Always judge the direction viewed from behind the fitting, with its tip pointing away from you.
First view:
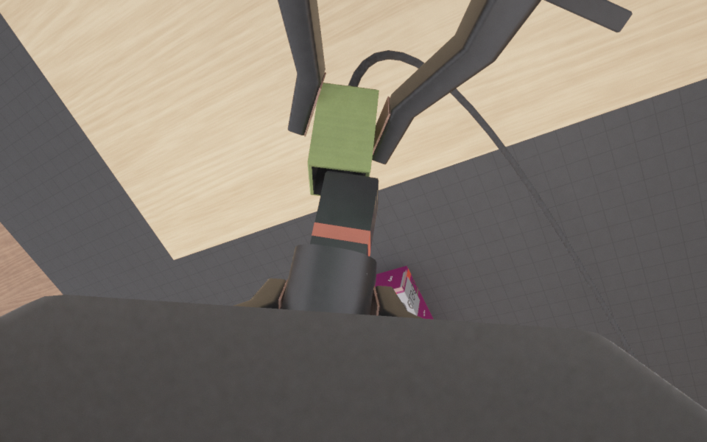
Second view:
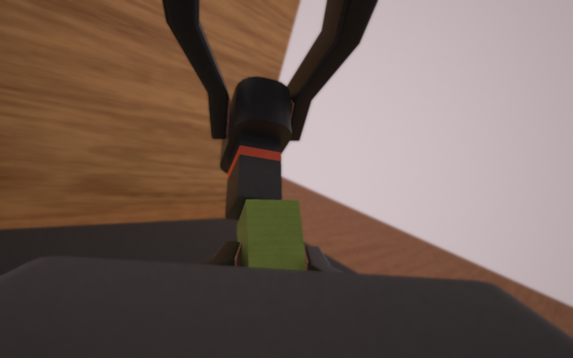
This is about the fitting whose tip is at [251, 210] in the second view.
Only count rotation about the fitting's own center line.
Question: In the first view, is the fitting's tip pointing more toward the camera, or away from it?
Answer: Away
